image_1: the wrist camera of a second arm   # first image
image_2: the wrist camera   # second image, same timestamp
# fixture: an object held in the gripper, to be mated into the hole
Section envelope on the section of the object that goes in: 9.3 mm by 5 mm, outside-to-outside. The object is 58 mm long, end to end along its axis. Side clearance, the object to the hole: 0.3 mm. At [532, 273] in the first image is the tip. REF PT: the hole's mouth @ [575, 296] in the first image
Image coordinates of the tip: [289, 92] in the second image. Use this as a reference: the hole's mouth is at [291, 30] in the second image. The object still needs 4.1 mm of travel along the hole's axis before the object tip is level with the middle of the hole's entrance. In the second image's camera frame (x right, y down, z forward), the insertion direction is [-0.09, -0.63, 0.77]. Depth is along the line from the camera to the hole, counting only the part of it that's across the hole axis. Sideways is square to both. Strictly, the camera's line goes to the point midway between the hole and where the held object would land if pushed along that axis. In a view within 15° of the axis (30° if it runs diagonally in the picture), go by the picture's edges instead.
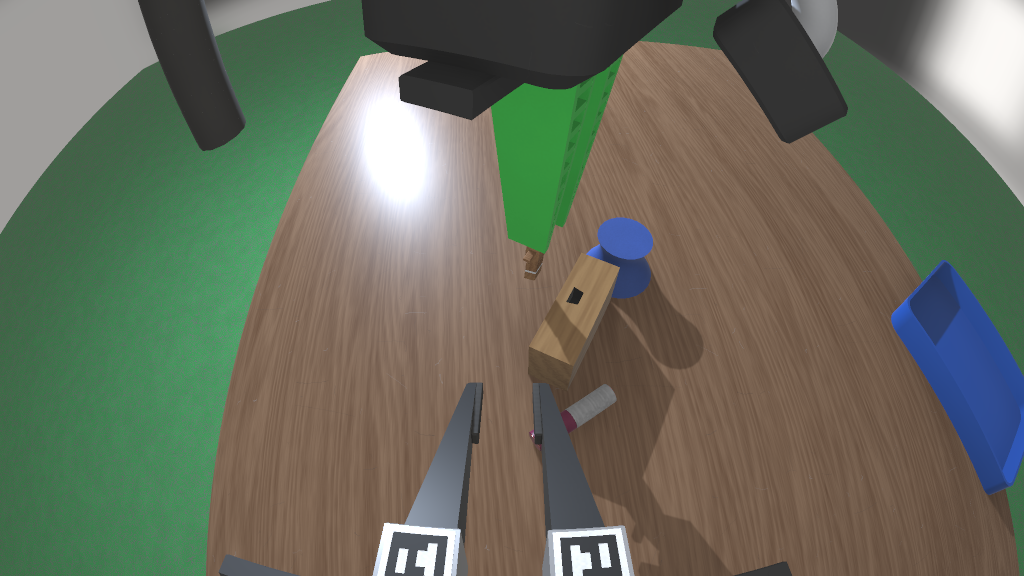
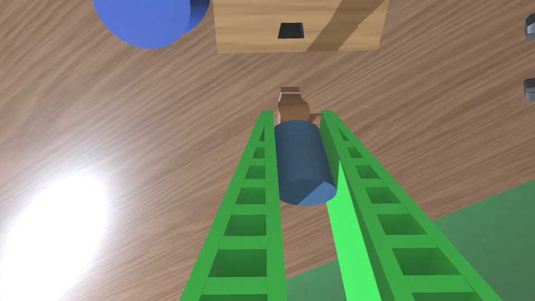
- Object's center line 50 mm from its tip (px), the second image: [302, 173]

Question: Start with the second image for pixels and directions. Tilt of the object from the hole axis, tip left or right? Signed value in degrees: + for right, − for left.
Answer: 3

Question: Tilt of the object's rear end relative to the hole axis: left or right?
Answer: Left
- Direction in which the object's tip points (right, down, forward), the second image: [-0.02, -0.58, 0.81]
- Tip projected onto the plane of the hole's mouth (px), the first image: [532, 279]
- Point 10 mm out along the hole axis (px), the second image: [295, 40]
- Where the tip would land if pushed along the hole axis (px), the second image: [287, 87]
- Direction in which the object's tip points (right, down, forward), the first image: [-0.07, 0.62, 0.78]

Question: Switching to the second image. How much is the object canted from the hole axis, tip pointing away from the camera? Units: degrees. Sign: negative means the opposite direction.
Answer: 5

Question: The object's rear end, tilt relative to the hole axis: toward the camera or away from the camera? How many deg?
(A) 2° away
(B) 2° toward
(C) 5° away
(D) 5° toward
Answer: D

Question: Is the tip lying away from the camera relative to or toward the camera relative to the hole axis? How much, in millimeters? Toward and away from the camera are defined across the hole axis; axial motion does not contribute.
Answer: Away, 21.2 mm

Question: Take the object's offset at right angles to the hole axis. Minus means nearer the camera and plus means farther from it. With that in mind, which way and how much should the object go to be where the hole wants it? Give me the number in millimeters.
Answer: -21.2 mm

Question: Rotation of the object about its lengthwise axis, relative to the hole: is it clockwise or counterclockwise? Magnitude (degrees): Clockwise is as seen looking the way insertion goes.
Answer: 0°
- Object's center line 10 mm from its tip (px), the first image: [535, 260]

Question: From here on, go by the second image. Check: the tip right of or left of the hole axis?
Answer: Left
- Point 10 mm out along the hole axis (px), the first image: [577, 284]

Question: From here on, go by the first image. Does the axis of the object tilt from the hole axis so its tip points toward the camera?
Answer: Yes

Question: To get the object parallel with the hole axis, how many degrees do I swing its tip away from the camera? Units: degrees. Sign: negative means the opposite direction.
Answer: 3
